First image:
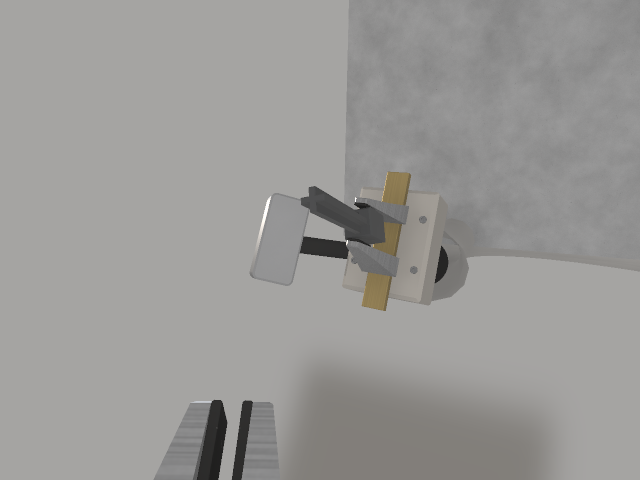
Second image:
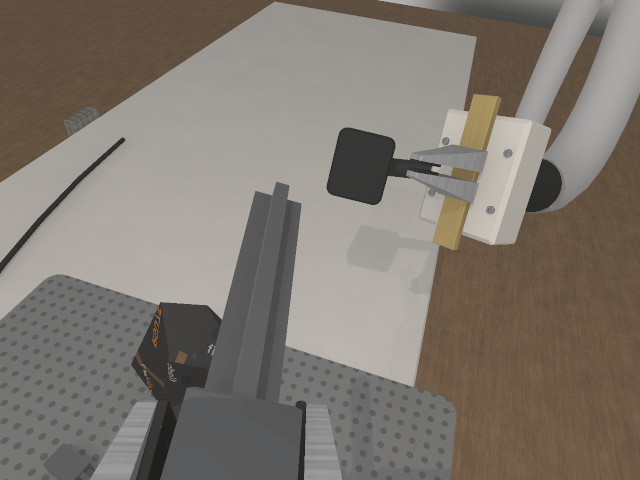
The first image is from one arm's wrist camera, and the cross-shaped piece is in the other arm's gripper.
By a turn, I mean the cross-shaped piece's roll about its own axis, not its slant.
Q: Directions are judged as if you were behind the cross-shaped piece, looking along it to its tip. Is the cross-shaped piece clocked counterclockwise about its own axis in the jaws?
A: No

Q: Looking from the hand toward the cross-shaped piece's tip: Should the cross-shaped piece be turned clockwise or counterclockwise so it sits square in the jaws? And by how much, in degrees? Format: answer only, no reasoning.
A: 16° counterclockwise

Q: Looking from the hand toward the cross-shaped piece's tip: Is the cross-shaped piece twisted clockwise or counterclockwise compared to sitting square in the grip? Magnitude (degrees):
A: 16° clockwise

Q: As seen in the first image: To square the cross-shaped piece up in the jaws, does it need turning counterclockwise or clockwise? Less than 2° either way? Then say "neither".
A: Clockwise
